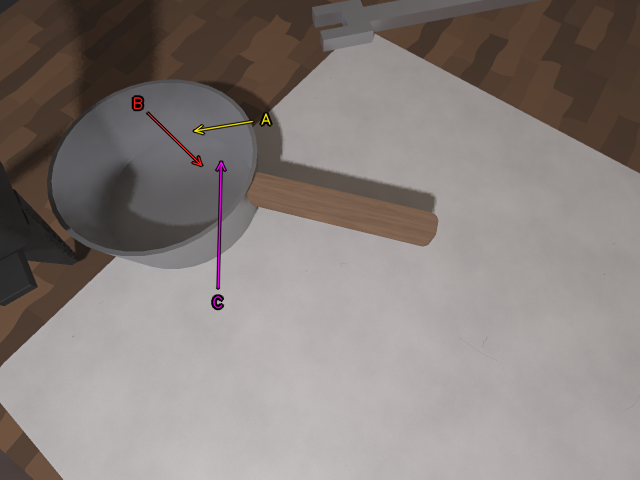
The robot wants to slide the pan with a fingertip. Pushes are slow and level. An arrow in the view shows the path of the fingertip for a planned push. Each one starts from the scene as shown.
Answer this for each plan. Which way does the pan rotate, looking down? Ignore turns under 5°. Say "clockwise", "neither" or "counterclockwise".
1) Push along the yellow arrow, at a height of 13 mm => counterclockwise
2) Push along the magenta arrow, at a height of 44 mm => counterclockwise
